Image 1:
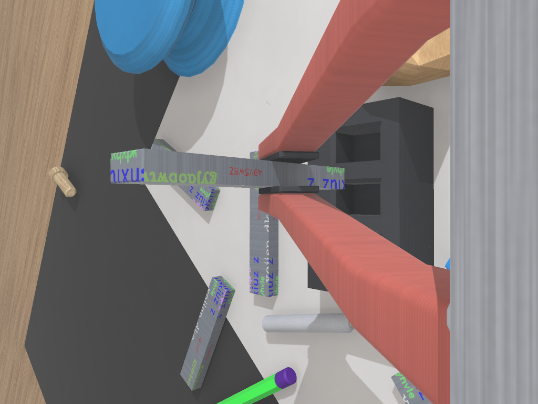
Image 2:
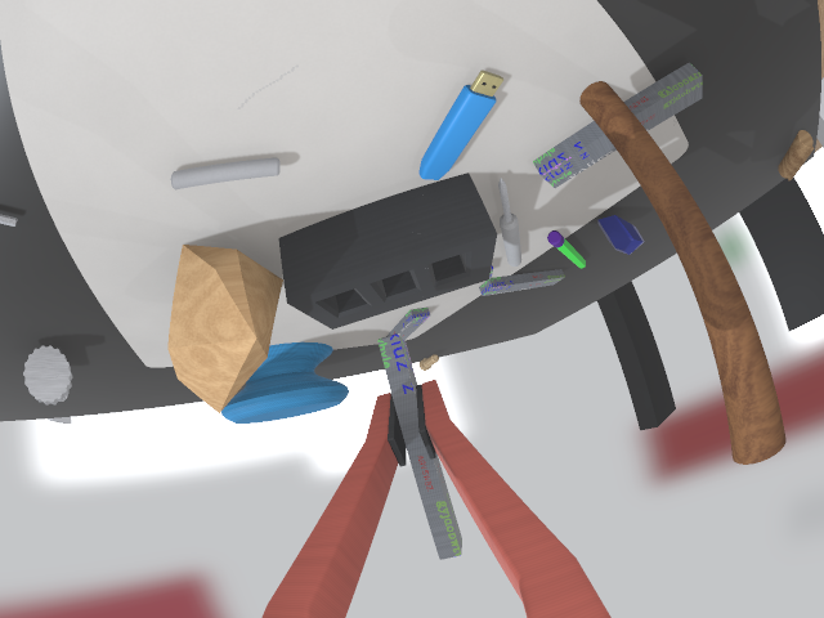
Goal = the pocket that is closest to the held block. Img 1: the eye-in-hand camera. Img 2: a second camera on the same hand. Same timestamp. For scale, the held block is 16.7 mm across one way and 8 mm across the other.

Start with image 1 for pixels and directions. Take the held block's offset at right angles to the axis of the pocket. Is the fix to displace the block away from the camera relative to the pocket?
Yes
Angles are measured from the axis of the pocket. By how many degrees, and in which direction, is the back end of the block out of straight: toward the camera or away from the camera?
2°, toward the camera
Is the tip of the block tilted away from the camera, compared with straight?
Yes
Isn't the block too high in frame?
Yes
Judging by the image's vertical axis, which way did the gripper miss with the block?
Up
